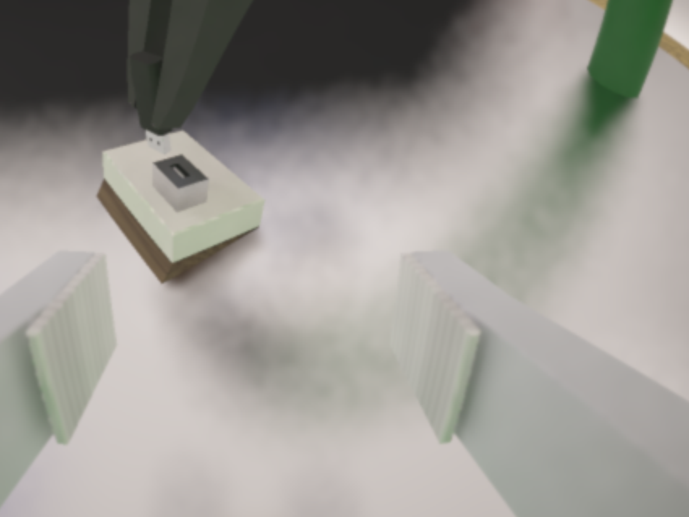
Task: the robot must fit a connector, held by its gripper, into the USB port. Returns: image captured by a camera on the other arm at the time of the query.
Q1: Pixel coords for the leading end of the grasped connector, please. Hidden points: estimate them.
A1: (159, 148)
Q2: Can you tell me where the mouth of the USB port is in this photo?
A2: (180, 170)
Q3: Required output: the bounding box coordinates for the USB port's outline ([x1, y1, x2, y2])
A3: [169, 163, 191, 178]
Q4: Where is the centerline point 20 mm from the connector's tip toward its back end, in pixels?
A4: (153, 113)
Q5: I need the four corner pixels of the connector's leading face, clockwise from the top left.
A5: (148, 146), (154, 142), (171, 150), (164, 155)
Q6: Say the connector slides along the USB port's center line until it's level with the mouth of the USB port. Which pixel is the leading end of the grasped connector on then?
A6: (159, 164)
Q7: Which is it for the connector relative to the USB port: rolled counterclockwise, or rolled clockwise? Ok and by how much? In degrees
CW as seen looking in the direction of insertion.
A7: Can't tell exactly from this view: probably between 5° counterclockwise and 33° counterclockwise. I'd look again from closer, or from another side.
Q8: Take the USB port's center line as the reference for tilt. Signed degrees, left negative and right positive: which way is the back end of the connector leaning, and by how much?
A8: -9°
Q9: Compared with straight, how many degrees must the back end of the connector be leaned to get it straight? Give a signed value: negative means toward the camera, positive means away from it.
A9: +4°
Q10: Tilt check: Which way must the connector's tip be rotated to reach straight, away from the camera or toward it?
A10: The tip must be rotated 4° toward the camera.
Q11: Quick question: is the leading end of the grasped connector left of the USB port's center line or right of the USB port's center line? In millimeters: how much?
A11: 10 mm left
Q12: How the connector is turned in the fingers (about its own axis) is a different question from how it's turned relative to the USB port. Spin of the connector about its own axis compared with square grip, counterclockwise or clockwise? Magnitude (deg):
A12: Can't tell exactly from this view: somewhere between 0° and 27° counterclockwise. A closer look or another angle would help.
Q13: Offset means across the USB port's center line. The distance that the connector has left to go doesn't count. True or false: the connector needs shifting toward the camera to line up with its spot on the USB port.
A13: True
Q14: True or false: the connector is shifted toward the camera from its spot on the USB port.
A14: False
